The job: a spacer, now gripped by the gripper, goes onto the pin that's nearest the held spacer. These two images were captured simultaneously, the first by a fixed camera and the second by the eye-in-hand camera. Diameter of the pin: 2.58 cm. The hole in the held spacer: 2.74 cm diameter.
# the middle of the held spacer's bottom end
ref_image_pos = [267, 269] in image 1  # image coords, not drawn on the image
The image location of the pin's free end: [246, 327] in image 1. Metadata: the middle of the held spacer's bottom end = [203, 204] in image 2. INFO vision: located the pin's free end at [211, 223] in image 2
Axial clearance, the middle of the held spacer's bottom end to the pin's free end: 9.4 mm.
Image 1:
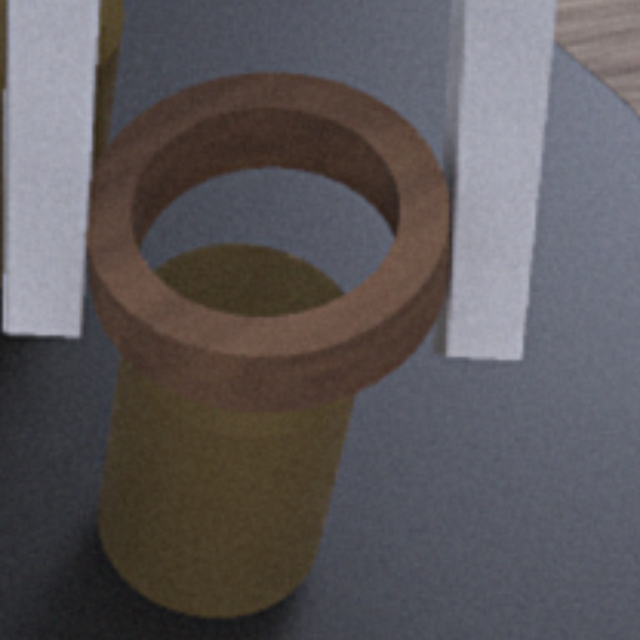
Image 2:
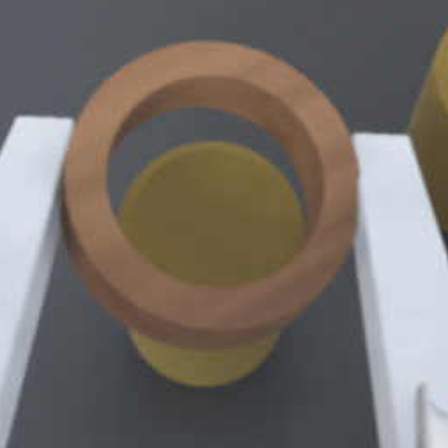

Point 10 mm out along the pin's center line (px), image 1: [257, 271]
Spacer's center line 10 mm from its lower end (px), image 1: [264, 210]
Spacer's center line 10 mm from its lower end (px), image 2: [216, 177]
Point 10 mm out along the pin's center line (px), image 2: [213, 197]
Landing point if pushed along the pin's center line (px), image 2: [202, 228]
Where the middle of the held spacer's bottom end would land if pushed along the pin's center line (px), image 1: [257, 322]
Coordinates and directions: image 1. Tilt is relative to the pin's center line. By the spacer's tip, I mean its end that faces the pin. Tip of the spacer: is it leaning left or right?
Right.
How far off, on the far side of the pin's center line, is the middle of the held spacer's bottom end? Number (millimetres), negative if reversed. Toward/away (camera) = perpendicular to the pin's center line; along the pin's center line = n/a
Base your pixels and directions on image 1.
0.9
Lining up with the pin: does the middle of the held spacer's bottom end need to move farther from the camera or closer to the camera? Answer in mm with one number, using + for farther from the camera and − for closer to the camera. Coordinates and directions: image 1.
-0.9
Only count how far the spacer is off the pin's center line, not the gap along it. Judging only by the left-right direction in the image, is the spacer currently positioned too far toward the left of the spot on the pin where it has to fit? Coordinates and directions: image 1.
No
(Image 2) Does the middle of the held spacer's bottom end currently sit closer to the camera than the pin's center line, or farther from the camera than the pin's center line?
Closer
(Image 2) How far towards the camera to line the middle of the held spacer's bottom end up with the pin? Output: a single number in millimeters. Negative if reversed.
-0.7
